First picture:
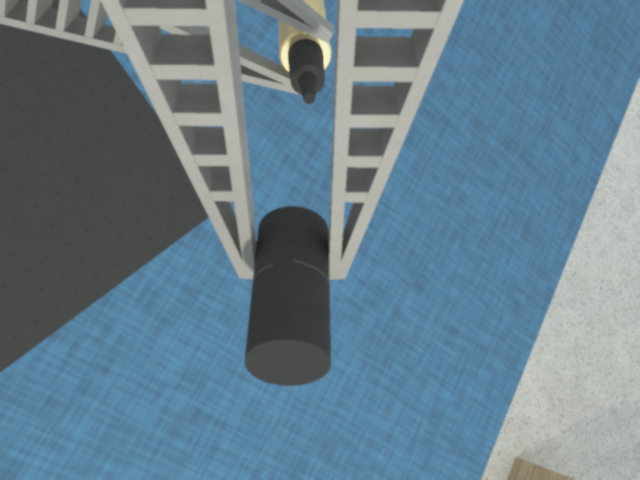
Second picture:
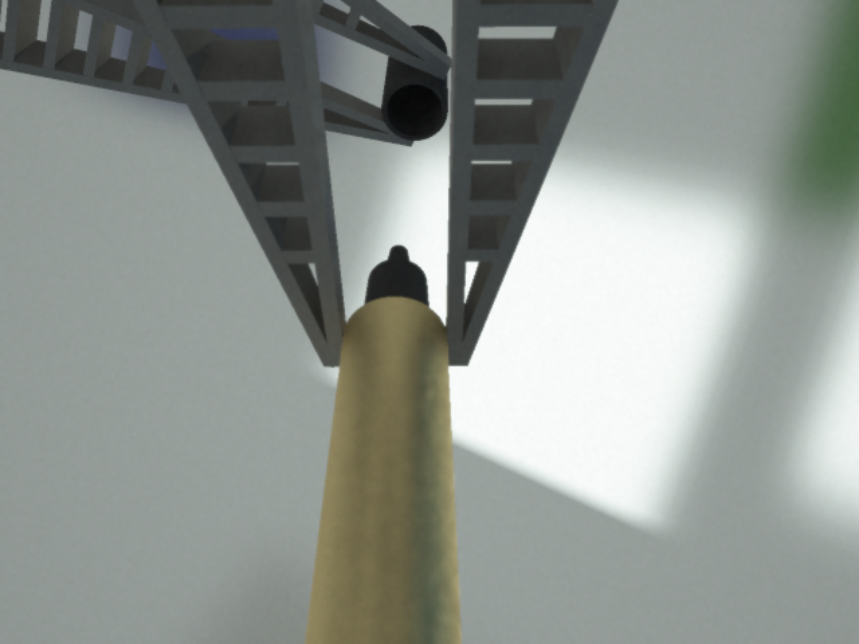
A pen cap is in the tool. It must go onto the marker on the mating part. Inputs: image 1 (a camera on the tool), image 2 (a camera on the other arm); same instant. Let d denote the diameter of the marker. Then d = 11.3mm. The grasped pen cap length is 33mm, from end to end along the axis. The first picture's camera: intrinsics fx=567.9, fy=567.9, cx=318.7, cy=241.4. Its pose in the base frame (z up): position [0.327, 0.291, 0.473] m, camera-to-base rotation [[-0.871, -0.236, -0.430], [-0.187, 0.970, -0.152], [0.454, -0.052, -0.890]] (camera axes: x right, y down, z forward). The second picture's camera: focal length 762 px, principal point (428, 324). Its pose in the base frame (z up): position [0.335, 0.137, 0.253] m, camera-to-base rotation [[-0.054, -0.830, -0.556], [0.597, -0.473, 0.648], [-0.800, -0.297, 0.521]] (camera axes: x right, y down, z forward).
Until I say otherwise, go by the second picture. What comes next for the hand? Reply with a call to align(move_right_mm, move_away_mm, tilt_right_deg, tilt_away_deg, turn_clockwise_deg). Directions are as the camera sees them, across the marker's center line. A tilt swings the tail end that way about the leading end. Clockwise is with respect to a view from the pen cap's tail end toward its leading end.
align(-2.4, 5.5, -1, 3, 0)

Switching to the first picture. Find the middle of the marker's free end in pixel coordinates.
(309, 98)

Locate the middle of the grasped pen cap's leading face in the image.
(293, 230)

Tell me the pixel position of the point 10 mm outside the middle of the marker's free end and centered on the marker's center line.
(311, 119)

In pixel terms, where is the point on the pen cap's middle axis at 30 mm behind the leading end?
(288, 348)

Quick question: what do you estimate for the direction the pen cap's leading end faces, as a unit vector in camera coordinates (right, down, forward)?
[0.00, -0.72, 0.69]

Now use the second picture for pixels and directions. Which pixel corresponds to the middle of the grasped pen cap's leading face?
(414, 111)

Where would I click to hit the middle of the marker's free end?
(398, 252)

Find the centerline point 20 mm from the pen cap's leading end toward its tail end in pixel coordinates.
(416, 75)

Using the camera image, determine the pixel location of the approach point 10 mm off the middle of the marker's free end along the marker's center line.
(400, 224)

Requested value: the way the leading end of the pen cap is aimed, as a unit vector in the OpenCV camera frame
[-0.02, 0.66, -0.75]

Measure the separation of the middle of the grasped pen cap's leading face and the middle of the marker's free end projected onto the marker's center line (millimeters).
51.7 mm

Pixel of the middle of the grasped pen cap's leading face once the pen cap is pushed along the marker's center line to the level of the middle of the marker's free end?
(413, 226)

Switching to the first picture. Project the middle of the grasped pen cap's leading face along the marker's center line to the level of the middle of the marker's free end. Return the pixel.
(288, 99)
